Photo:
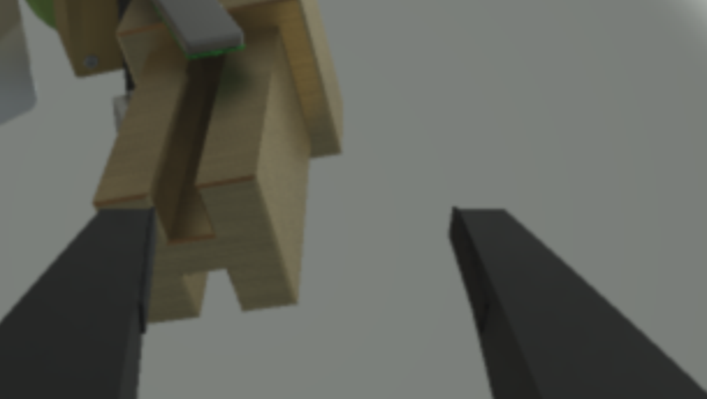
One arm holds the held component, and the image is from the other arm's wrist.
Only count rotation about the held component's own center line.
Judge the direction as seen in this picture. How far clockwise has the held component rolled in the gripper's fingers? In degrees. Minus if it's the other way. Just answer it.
-15

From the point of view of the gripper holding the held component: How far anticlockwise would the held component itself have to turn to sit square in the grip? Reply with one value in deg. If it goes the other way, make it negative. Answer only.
+15

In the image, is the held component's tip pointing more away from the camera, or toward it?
toward
